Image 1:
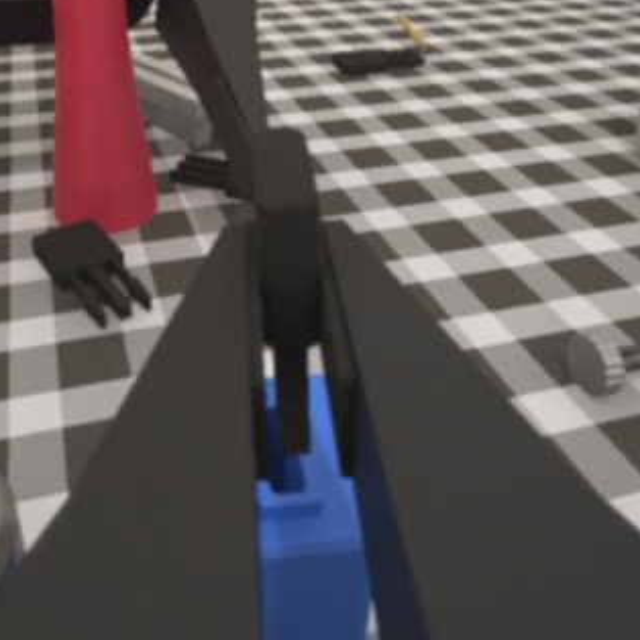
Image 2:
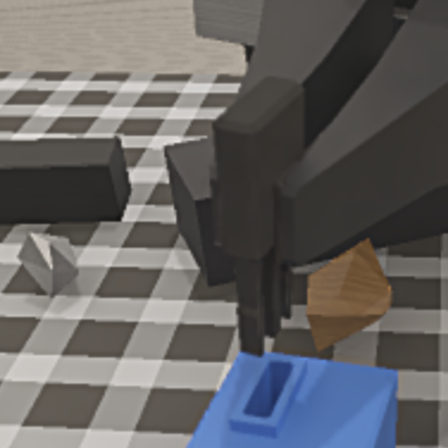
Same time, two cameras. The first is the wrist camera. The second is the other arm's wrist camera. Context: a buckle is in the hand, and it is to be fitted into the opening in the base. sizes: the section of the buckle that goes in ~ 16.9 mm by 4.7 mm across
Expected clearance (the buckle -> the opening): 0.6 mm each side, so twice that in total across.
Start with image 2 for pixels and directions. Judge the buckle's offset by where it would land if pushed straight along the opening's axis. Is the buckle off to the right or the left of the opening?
It's off to the right.
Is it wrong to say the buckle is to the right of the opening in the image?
No
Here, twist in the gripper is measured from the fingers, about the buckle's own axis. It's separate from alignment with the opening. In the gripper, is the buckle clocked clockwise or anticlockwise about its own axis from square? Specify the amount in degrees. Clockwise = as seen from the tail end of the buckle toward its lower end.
0°
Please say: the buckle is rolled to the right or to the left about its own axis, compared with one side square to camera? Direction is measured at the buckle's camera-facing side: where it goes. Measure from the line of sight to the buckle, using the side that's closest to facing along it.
Left
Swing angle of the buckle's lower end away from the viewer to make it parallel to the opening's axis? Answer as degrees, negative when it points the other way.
-1
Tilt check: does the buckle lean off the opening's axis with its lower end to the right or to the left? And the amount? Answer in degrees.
4° left
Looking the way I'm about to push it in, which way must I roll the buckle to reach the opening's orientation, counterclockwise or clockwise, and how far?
Counterclockwise, 6°.
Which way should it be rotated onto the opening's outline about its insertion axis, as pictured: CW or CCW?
CCW
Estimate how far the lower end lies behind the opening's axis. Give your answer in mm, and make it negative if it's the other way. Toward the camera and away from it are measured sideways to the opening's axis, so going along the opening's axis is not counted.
4
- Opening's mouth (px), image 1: (279, 447)
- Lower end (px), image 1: (291, 415)
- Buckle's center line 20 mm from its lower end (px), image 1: (287, 313)
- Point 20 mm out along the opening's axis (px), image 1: (284, 354)
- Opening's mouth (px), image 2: (269, 388)
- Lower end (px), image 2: (266, 333)
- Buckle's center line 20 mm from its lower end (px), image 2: (264, 242)
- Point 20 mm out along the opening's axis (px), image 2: (260, 305)
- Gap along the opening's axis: 11 mm
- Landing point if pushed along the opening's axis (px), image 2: (271, 376)
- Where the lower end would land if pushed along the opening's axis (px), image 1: (288, 465)
